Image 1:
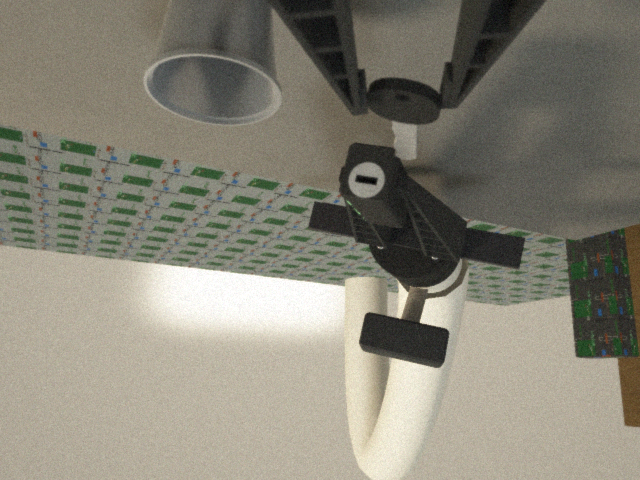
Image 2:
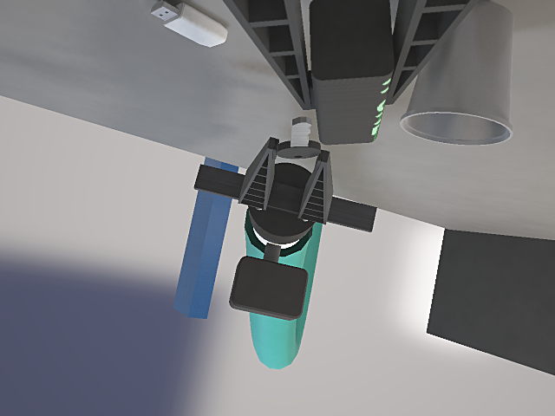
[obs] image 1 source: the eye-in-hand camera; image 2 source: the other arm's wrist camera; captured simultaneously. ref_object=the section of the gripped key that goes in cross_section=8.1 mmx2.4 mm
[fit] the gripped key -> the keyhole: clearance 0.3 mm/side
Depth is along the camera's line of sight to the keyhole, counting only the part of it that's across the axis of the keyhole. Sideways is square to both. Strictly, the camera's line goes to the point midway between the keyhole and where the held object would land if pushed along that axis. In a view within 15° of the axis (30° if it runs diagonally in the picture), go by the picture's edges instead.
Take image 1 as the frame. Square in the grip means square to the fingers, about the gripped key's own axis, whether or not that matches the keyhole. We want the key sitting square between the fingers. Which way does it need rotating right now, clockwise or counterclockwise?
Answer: It needs rotating counterclockwise, by 15°.

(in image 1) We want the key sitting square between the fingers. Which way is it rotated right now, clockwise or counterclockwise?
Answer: Right now it's rotated clockwise, by 15°.

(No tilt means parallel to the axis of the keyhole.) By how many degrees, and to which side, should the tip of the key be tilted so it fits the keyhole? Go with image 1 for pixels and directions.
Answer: 7° to the right

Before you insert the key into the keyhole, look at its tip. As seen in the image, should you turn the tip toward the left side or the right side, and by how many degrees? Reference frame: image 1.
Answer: The right side, 7 degrees

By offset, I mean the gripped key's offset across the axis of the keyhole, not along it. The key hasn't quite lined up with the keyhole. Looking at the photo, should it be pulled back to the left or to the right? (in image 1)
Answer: It should be pulled back to the left.
